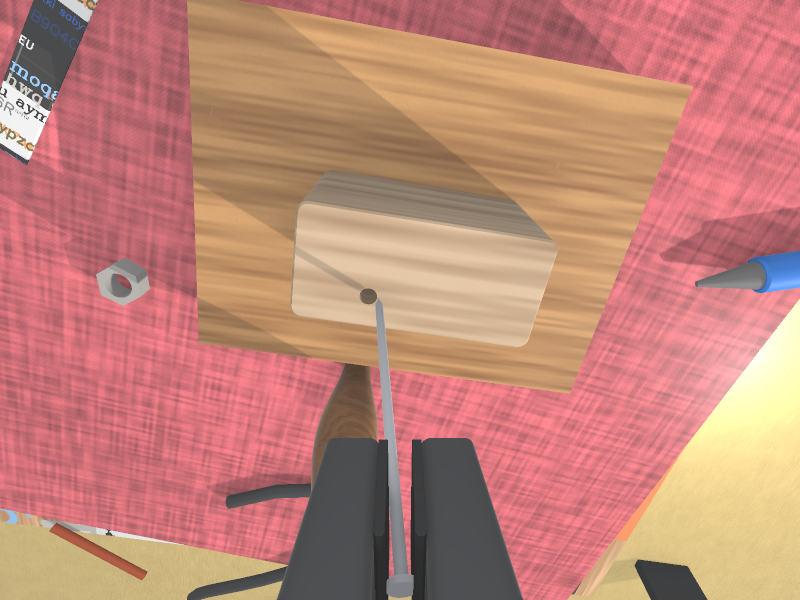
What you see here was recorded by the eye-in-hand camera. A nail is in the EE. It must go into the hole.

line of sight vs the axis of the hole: 26°
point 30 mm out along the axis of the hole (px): (358, 361)
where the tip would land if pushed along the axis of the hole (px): (378, 298)
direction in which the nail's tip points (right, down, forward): [-0.08, -0.56, 0.83]
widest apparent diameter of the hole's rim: 18 px
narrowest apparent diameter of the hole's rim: 16 px

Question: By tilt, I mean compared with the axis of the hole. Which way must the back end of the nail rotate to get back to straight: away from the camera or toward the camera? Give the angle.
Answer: Toward the camera, 7°

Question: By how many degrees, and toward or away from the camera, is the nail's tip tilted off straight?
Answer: 7 degrees, toward the camera.

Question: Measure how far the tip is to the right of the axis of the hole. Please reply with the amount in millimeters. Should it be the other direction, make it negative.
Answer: 2.7

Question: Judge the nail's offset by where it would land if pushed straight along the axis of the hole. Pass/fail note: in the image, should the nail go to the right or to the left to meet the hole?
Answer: To the left
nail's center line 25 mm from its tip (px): (383, 364)
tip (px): (378, 298)
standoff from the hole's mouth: 0.2 mm
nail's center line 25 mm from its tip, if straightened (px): (373, 350)

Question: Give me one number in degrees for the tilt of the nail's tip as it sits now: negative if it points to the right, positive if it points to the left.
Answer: +6°

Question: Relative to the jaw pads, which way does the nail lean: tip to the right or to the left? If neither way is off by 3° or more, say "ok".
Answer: left
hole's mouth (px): (368, 296)
